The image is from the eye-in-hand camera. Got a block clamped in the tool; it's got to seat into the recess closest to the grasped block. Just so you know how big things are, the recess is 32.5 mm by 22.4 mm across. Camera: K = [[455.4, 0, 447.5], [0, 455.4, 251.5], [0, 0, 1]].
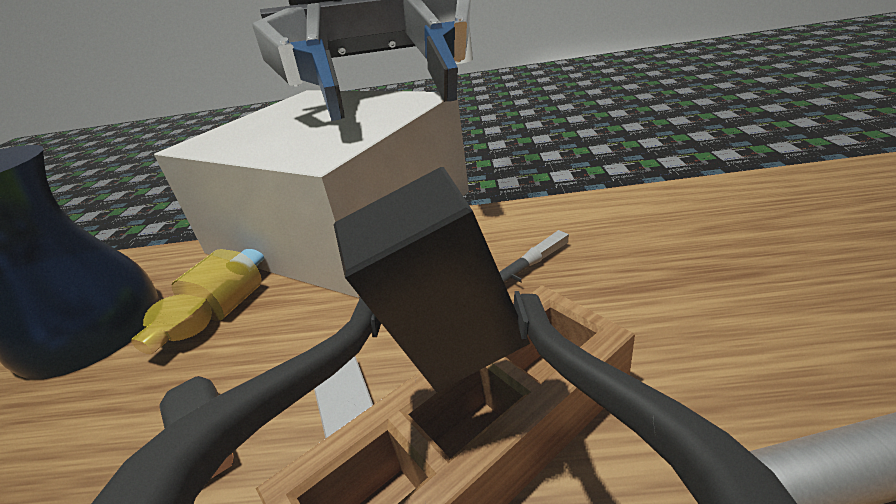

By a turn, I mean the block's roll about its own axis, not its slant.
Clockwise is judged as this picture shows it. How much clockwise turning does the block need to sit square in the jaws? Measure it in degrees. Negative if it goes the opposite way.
20
